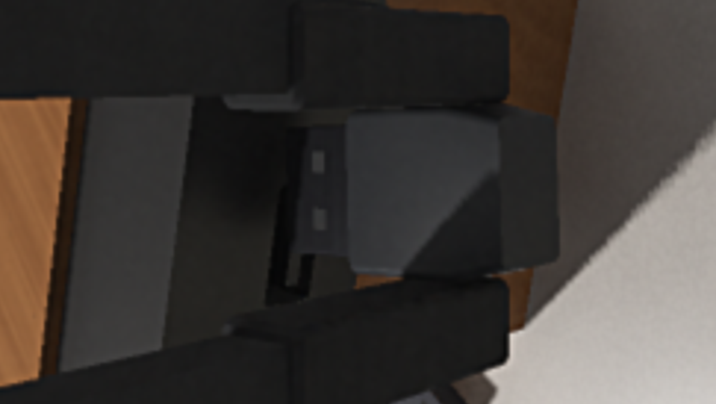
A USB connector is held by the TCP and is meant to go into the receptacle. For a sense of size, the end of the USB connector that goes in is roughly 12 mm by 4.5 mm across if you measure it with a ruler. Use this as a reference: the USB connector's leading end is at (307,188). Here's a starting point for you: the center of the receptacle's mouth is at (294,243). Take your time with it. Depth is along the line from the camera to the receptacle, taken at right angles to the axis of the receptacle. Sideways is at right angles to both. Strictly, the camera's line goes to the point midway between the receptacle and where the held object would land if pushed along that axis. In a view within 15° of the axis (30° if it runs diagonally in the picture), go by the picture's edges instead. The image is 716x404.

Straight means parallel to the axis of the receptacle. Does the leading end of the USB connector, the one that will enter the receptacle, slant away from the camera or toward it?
away
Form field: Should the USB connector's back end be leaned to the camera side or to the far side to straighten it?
The back end should be leaned 12° to the far side.
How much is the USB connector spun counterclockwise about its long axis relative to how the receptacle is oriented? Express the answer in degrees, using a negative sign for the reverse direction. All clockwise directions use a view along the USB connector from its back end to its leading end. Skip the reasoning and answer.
0
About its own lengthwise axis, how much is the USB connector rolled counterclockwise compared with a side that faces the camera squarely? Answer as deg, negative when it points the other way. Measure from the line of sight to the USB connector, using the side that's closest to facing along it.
5
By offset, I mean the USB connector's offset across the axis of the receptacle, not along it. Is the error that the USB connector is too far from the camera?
No
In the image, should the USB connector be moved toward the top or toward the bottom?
Bottom
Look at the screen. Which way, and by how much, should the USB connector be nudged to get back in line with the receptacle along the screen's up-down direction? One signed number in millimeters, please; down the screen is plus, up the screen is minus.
+5.3 mm
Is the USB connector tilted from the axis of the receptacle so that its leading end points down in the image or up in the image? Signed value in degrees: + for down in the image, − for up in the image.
11
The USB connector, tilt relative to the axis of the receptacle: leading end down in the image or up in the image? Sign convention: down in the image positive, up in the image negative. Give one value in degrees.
11
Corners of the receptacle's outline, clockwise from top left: (280,185), (325,180), (308,298), (263,308)
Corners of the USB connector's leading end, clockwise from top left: (284,127), (326,125), (329,246), (286,252)
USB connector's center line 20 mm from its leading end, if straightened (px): (450,247)
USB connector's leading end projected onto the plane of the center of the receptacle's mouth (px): (289,180)
